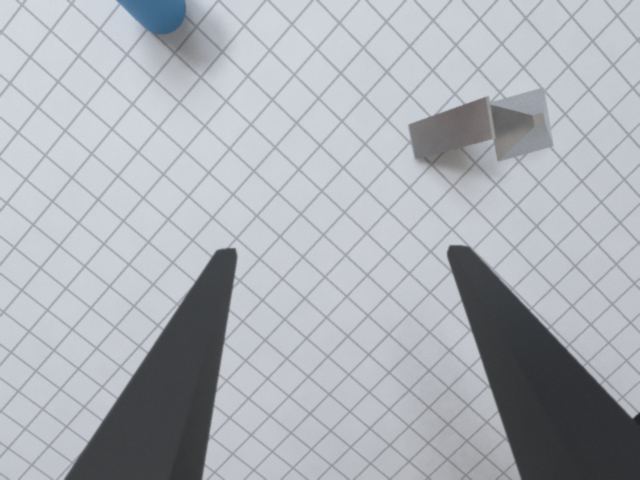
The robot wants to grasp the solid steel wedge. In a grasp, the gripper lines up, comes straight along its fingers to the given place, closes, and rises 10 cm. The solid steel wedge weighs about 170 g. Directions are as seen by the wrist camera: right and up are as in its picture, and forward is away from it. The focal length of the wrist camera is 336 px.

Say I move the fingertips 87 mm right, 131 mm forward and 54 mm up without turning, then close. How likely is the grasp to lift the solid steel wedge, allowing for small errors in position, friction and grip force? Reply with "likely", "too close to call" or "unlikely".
unlikely
